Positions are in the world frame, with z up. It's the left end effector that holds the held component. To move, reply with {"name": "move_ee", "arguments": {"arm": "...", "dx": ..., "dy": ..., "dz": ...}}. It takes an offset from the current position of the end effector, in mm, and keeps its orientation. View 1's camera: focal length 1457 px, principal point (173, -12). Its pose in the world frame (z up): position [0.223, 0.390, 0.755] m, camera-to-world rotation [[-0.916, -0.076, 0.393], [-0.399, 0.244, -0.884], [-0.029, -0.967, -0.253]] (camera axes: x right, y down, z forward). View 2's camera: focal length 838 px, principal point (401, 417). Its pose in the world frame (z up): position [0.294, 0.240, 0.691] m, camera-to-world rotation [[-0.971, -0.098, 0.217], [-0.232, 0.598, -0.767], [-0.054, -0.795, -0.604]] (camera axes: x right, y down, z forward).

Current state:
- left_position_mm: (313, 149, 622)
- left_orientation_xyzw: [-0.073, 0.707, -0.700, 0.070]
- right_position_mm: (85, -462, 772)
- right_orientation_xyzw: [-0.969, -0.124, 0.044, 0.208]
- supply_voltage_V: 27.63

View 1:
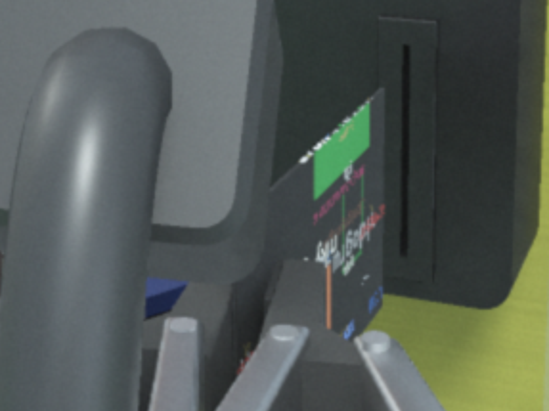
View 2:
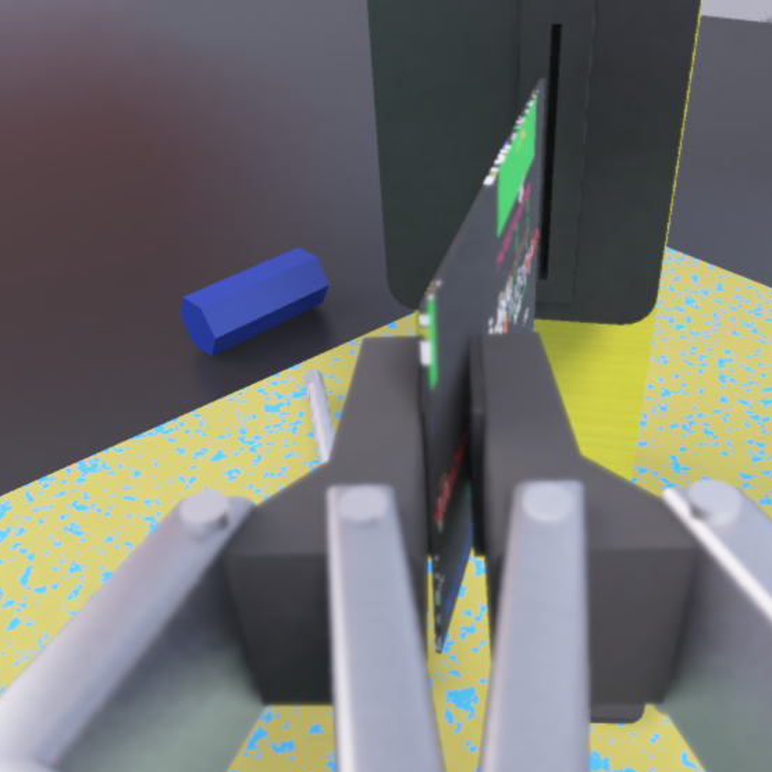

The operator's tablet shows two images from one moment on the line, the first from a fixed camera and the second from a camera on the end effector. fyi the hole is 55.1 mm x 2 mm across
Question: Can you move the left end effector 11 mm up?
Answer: {"name": "move_ee", "arguments": {"arm": "left", "dx": 0, "dy": 0, "dz": 11}}

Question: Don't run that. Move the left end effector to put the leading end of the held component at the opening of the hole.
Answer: {"name": "move_ee", "arguments": {"arm": "left", "dx": 0, "dy": -19, "dz": 4}}
